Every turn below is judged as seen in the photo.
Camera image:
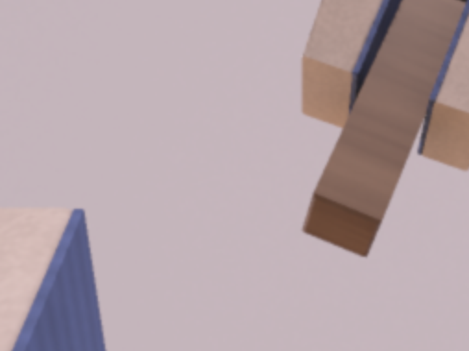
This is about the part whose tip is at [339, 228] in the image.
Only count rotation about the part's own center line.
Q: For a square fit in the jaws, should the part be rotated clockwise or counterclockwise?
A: Counterclockwise
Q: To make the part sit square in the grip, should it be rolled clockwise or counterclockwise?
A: Counterclockwise
